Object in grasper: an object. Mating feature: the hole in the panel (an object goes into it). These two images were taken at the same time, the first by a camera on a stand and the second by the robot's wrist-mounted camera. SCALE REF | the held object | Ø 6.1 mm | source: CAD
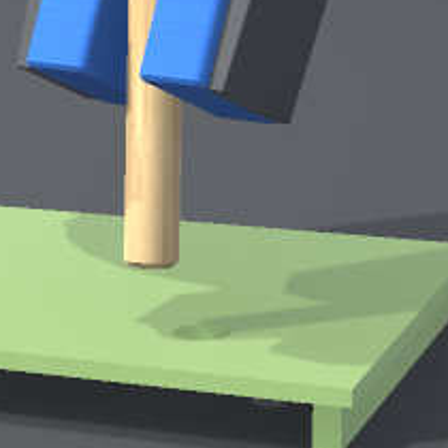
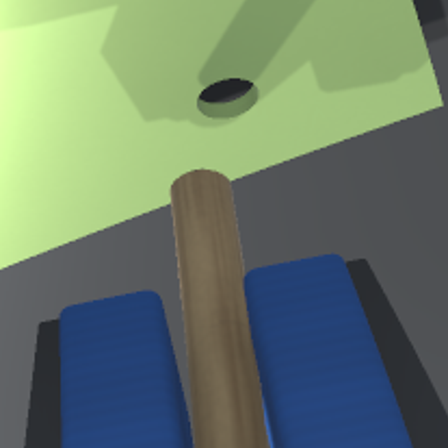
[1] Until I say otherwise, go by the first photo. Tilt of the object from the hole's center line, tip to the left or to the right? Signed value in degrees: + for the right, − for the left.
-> -1.2
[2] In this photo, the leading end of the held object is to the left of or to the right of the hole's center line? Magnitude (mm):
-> Left, 5.5 mm
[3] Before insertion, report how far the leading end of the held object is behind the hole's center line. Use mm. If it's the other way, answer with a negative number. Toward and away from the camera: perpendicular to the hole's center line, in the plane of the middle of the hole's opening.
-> 0.2
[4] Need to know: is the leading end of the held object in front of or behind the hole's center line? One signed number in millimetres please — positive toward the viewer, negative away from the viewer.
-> -0.2
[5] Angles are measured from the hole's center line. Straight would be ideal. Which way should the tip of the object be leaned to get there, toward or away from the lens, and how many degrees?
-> Away from the lens, 8.7°
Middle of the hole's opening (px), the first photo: (201, 332)
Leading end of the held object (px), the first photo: (151, 266)
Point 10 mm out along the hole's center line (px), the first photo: (201, 244)
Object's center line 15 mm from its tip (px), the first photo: (153, 130)
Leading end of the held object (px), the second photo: (200, 184)
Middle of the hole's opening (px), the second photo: (227, 99)
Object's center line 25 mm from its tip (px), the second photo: (228, 414)
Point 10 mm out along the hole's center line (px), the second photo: (250, 181)
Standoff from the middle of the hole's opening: 7.4 mm
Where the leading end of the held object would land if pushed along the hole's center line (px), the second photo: (186, 125)
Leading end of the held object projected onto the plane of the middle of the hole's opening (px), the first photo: (151, 331)
